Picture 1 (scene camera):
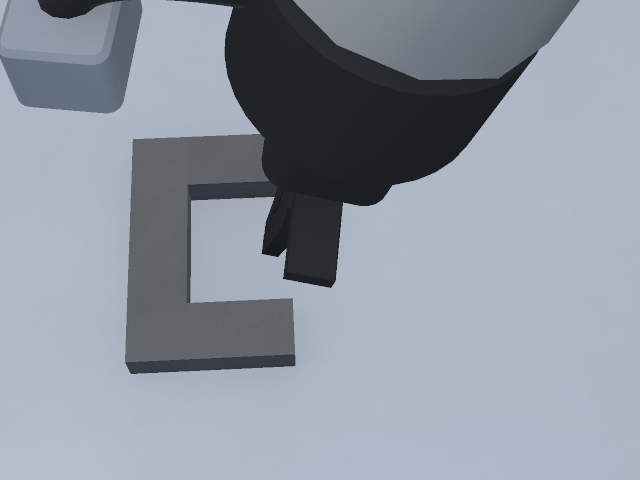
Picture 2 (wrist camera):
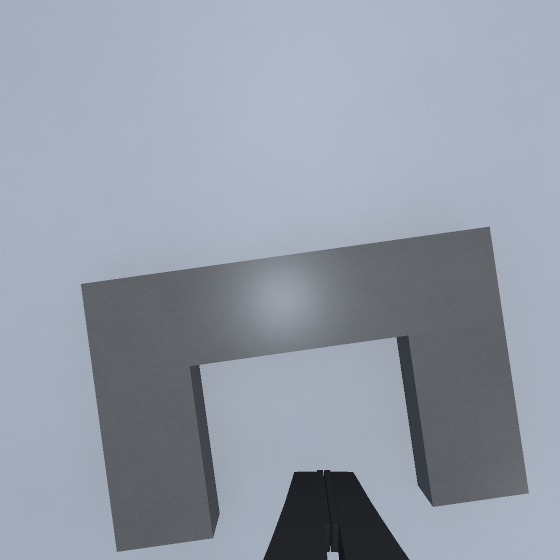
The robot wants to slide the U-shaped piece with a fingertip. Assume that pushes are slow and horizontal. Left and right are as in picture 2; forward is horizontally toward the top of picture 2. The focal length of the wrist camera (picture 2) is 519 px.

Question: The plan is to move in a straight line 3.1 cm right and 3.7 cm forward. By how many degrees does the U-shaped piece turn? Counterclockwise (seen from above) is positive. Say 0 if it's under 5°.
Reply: 23
